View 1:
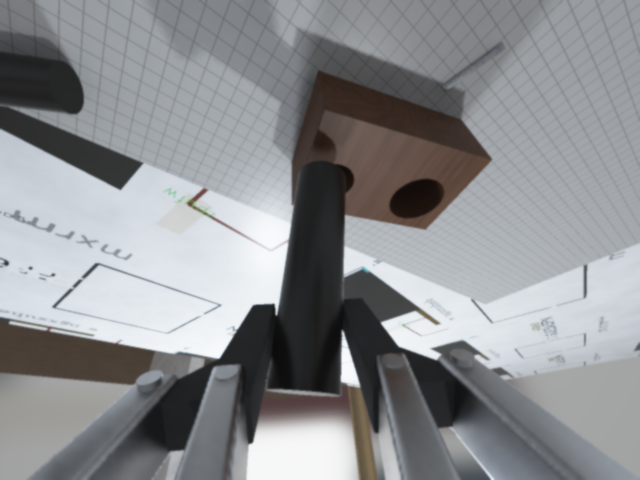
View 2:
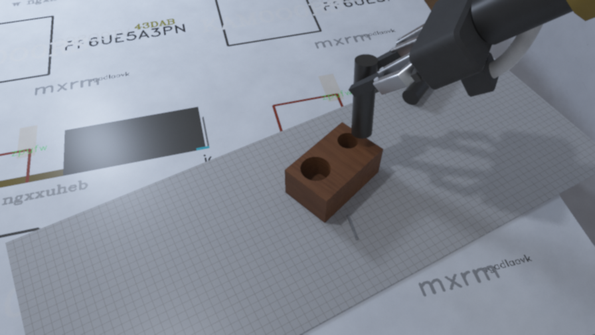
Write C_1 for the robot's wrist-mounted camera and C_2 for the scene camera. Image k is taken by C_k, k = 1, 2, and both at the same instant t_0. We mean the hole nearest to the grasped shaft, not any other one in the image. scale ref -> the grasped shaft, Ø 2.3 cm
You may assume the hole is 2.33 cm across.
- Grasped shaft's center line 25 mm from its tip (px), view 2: (362, 113)
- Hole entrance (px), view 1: (333, 181)
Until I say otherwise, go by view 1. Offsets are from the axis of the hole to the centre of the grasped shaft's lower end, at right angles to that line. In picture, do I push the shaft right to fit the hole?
Yes
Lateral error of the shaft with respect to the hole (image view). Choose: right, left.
Left
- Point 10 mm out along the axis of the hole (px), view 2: (348, 134)
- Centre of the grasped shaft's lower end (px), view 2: (361, 132)
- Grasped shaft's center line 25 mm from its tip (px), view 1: (318, 221)
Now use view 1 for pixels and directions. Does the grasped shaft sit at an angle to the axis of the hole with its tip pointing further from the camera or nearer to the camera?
Nearer
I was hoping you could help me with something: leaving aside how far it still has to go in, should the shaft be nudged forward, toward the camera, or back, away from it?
back
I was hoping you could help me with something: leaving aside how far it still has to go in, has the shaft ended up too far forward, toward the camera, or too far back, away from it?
forward
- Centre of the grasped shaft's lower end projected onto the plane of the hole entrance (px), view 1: (320, 163)
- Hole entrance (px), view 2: (347, 140)
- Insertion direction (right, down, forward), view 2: [0.00, 0.61, 0.79]
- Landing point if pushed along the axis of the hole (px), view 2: (360, 139)
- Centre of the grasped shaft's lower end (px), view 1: (321, 179)
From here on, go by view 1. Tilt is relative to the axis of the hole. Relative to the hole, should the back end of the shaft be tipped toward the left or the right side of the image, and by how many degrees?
Toward the right side, 9 degrees
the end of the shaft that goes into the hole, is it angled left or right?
right
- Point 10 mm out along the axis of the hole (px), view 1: (335, 194)
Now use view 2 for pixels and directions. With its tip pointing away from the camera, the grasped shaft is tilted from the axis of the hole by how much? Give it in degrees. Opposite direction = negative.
-9
